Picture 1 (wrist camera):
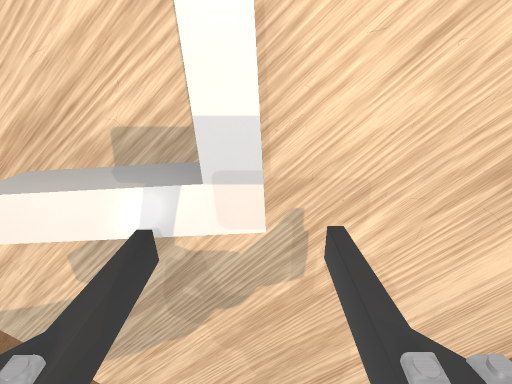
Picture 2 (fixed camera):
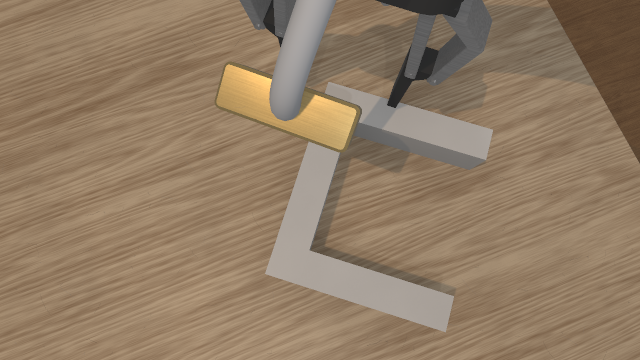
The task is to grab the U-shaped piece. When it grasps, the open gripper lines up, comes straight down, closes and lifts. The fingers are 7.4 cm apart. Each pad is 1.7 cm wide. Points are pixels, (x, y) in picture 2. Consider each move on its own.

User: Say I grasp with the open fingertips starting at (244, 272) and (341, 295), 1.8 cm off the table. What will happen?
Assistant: A finger hits the U-shaped piece on the way in.

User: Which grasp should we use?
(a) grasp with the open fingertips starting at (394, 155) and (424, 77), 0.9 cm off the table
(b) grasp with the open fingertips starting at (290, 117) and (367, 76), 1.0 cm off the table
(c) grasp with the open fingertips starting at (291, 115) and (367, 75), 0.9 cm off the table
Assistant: (a)

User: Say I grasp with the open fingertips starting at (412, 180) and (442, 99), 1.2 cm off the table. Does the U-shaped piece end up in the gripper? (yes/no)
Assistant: yes

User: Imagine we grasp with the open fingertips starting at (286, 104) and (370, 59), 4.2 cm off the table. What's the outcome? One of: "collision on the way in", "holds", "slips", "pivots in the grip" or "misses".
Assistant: misses

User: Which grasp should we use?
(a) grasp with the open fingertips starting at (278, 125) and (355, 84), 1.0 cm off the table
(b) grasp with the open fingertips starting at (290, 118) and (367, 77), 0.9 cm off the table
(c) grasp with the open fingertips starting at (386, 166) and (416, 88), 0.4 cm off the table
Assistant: (c)

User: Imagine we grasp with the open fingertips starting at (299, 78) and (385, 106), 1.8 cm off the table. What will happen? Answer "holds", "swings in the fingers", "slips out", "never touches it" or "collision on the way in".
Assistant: collision on the way in
